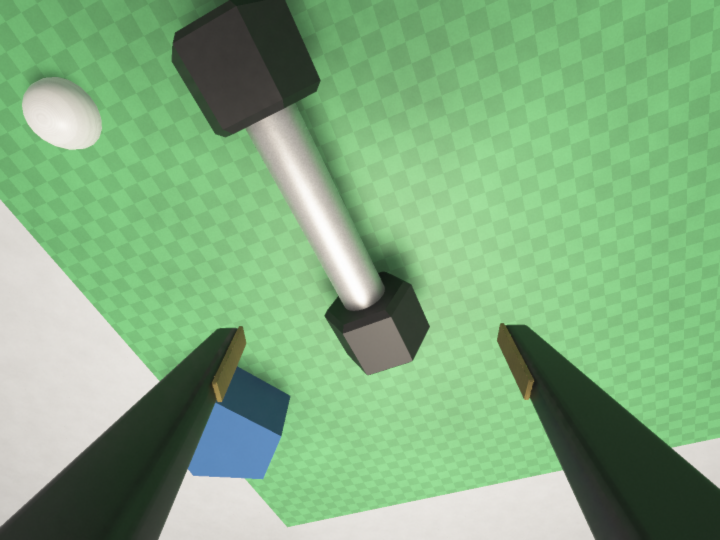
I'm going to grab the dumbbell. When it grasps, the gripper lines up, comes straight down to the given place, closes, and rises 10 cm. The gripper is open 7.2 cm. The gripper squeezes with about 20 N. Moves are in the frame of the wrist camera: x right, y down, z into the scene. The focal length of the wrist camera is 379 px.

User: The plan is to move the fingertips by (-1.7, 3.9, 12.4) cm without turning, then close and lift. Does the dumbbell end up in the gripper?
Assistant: No
